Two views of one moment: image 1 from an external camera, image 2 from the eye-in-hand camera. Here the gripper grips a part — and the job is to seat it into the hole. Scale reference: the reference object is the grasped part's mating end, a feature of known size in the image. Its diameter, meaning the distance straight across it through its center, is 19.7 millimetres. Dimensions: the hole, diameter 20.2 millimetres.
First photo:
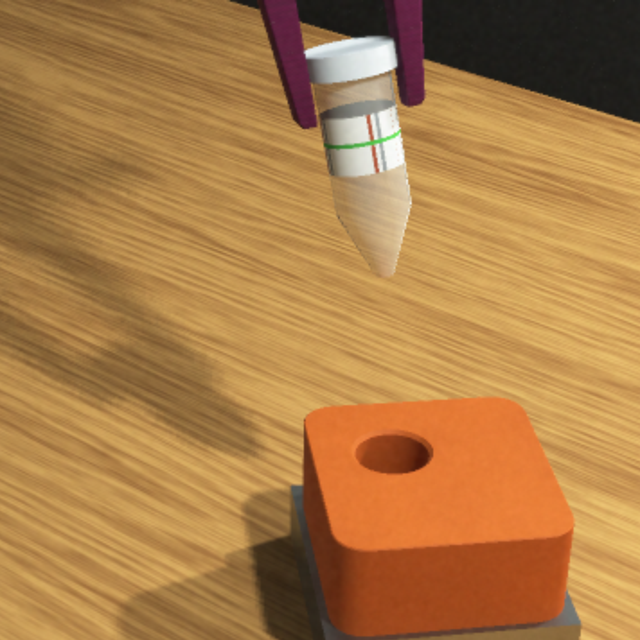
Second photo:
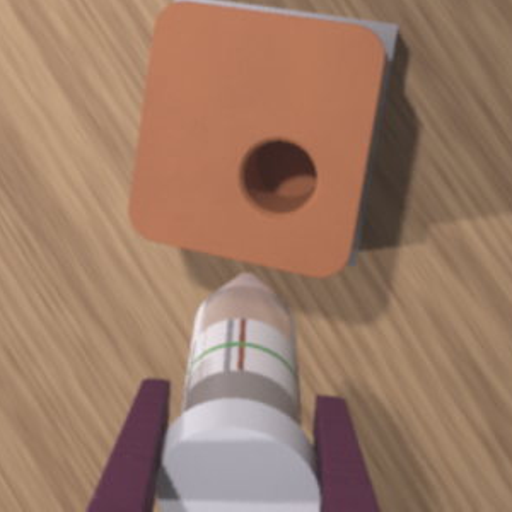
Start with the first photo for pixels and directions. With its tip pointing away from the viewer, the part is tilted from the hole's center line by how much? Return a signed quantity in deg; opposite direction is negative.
-10
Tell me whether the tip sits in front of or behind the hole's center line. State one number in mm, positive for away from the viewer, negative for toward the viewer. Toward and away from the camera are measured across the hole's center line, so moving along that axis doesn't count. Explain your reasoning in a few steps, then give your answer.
Tip at (384, 274), hole at (392, 451)
Gap along the axis ≈ 45.3 mm
Pushed straight in, it lands at (378, 420)
Its miss has a component of 30.1 px away from the viewer
Scale that way ≈ 1.95 px/mm
Offset = 30.1 / 1.95 = 15.4 mm
Answer: 15.4
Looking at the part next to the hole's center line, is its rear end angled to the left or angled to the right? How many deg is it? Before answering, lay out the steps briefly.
Tip at (384, 274)
50 mm back along its center line: (352, 84)
If it were straight, that would be at (392, 92)
The difference has a component of 40.1 px to the left
At about 4.03 px/mm, that's 40.1 / 4.03 = 10.0 mm
Its rear end leans asin(10.0 / 50) = 12° that way, so its tip points to the right
Answer: 12 degrees left
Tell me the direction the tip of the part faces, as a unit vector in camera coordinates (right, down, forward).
[0.16, 0.90, 0.41]
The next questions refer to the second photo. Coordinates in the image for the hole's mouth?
(279, 177)
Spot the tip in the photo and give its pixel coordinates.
(247, 282)
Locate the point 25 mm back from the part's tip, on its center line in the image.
(243, 352)
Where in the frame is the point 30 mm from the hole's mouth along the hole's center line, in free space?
(264, 197)
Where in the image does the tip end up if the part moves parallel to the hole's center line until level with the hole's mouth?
(273, 234)
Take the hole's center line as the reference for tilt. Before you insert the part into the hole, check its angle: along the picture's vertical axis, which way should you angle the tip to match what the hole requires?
Down
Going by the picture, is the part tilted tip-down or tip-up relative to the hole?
tip-up
